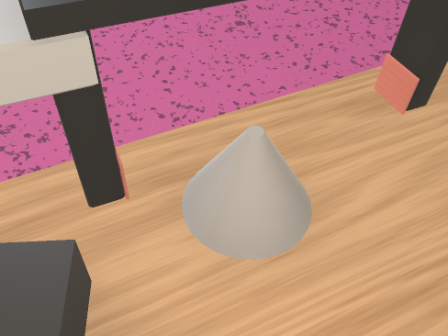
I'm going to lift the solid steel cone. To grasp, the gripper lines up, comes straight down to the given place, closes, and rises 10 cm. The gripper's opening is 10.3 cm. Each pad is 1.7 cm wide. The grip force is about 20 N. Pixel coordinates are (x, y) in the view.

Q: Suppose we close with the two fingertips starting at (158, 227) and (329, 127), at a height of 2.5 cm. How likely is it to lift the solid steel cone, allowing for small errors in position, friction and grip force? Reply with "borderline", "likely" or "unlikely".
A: borderline
